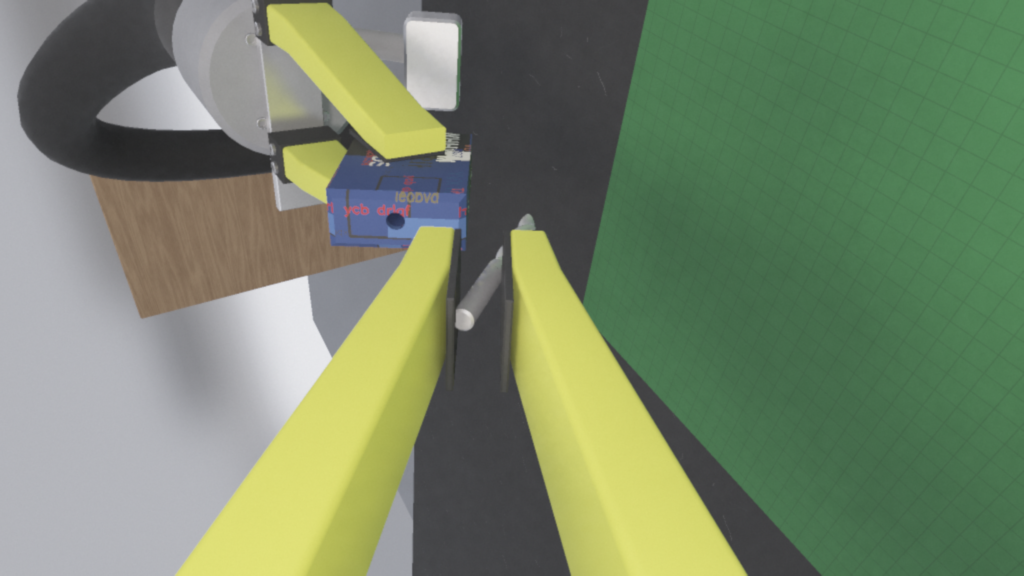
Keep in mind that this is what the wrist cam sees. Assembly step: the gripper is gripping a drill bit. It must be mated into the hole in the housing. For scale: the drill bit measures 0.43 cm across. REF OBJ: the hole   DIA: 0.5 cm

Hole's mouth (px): x=395, y=221
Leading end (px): x=530, y=221
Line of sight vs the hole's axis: 26°
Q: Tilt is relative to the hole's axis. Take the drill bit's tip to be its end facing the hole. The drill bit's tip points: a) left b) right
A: b
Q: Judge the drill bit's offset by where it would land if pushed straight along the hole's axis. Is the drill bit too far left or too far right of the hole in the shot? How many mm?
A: Right, 34 mm
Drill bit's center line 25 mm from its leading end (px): x=505, y=256
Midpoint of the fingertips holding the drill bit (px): x=481, y=271
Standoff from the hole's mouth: 7 mm
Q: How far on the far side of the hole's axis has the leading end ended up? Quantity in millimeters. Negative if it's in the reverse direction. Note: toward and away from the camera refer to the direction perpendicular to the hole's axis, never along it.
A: -7
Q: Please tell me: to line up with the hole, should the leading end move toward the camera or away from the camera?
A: Away
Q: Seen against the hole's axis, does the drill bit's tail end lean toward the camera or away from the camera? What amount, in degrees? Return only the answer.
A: Toward, 4°
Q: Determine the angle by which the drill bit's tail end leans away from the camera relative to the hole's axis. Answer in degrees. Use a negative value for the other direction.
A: -4
